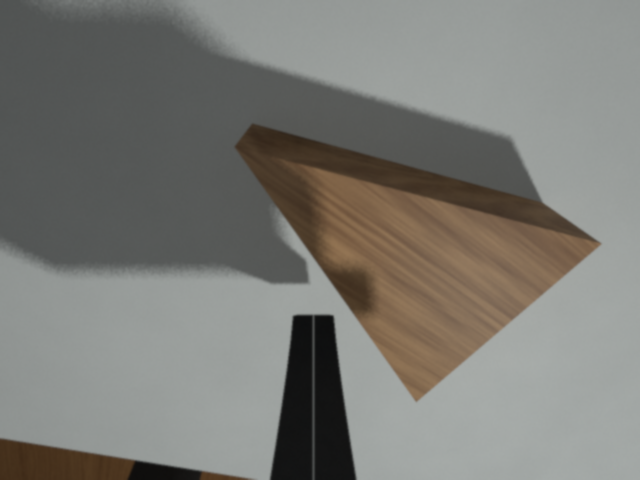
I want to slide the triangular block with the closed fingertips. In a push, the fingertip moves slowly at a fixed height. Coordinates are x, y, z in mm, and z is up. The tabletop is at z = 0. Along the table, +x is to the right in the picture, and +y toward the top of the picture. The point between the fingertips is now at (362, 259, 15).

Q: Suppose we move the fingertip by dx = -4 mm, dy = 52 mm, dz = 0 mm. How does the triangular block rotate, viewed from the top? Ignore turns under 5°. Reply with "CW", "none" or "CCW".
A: CW

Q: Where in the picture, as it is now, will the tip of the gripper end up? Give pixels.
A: (298, 178)

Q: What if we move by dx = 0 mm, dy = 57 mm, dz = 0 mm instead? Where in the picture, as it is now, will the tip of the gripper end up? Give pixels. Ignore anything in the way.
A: (311, 160)
